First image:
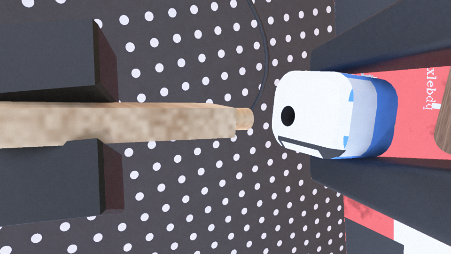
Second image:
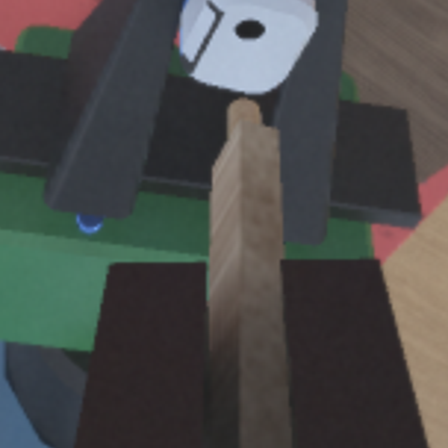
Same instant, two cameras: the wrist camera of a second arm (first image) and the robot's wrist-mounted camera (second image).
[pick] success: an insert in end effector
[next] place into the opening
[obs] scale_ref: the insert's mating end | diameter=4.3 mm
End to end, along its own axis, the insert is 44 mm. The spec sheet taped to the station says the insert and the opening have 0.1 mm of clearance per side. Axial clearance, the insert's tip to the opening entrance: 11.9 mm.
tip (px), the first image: [248, 118]
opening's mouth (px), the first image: [287, 116]
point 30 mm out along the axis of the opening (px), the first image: [160, 109]
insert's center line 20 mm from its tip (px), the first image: [150, 120]
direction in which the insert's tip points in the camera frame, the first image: [0.87, -0.03, 0.49]
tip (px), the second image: [244, 109]
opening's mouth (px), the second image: [249, 29]
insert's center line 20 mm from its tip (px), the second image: [245, 260]
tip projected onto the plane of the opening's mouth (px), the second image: [241, 35]
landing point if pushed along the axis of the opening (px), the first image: [292, 120]

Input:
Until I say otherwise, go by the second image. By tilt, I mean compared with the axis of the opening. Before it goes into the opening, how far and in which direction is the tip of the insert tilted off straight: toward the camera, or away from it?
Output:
4° away from the camera

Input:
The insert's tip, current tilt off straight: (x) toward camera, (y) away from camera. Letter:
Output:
y

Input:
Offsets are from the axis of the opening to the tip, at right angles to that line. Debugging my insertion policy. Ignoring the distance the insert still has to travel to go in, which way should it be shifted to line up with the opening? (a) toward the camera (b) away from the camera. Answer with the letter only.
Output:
a

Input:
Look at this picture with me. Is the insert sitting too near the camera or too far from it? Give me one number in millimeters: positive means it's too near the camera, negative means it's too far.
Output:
-1.1 mm

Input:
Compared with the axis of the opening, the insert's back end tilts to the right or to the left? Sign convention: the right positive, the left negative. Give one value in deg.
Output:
-2

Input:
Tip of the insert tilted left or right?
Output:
Right

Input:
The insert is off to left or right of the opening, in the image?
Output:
Left

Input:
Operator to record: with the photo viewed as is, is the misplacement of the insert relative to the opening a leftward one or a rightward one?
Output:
Leftward
